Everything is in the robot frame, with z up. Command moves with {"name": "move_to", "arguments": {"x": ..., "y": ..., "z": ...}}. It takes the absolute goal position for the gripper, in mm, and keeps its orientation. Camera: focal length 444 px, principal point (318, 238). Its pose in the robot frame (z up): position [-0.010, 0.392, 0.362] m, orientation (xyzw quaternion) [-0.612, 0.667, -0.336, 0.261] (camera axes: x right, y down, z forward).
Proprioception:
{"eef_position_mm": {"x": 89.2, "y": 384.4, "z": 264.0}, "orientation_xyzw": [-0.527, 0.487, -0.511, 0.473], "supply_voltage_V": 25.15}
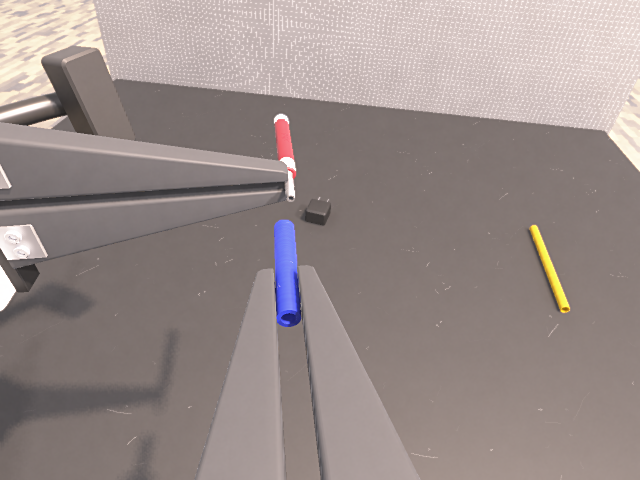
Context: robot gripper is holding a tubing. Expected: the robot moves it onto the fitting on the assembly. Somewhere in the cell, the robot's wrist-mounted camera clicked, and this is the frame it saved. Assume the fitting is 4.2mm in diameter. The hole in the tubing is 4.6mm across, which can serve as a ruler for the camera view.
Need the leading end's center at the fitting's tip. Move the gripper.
{"name": "move_to", "arguments": {"x": 108.3, "y": 380.6, "z": 263.3}}
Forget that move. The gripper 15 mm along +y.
{"name": "move_to", "arguments": {"x": 89.2, "y": 399.4, "z": 264.0}}
